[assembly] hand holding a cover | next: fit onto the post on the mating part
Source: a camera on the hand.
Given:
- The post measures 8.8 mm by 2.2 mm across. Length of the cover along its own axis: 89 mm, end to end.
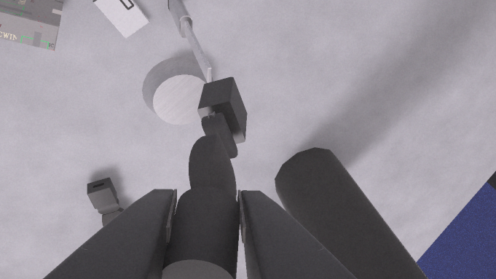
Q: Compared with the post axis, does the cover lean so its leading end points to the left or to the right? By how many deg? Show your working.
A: Leading end at (225, 99)
50 mm back along its center line: (213, 178)
If it were straight, that would be at (263, 175)
The difference has a component of 46.0 px to the left
At about 2.99 px/mm, that's 46.0 / 2.99 = 15.4 mm
Its back end leans asin(15.4 / 50) = 18° that way, so its leading end points to the right
=> 18 degrees right
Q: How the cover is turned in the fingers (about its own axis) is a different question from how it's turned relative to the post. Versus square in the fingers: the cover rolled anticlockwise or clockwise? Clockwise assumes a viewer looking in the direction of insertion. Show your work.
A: Across its leading end, its midline runs from (211, 103) to (240, 95)
Square in the fingers, that would run from (210, 98) to (241, 100)
So it's rolled about 22° anticlockwise
=> Anticlockwise
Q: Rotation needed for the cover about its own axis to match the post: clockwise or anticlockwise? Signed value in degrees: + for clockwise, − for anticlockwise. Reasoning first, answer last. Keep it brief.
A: Across its leading end, its midline runs from (211, 103) to (240, 95)
Matched to the post, that would run from (210, 98) to (241, 100)
So it's rolled about 22° anticlockwise
=> +22
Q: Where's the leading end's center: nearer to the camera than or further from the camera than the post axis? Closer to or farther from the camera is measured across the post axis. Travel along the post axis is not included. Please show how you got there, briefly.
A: Leading end at (225, 99), post at (209, 76)
Gap along the axis ≈ 32.1 mm
Pushed straight on, it lands at (209, 66)
Its miss has a component of 9.1 px nearer to the camera
Scale that way ≈ 1.74 px/mm
Offset = 9.1 / 1.74 = 5.2 mm
=> Nearer
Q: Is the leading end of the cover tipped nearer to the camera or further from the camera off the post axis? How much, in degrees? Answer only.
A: 8 degrees further
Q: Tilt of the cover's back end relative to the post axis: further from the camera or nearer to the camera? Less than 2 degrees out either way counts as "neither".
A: Nearer
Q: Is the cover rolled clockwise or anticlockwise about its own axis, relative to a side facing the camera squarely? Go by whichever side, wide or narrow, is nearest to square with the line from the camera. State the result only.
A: Anticlockwise
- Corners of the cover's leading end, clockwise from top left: (203, 83), (233, 75), (247, 114), (219, 121)
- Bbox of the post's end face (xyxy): [208, 69, 210, 82]
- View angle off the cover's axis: 32 degrees
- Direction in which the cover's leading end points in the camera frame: [0.04, -0.57, 0.82]
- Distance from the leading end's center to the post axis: 5.6 mm
